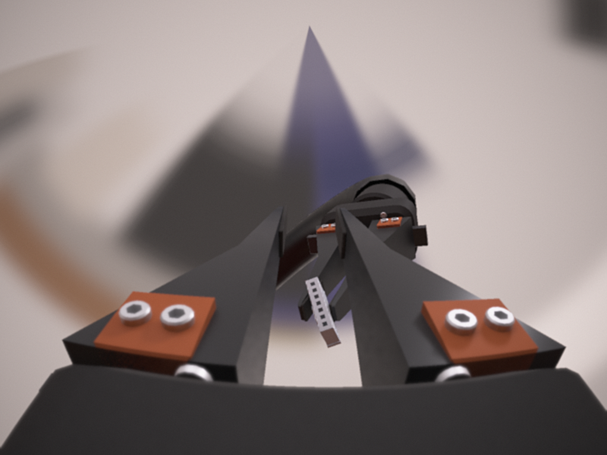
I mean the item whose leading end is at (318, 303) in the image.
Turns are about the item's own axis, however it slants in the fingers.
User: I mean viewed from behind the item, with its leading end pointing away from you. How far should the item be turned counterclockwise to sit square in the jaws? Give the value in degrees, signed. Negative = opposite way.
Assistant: 26
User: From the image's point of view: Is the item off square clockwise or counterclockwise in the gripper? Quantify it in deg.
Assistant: 26° counterclockwise
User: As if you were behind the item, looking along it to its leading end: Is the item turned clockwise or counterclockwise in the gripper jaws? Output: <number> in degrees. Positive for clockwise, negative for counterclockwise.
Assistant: 26
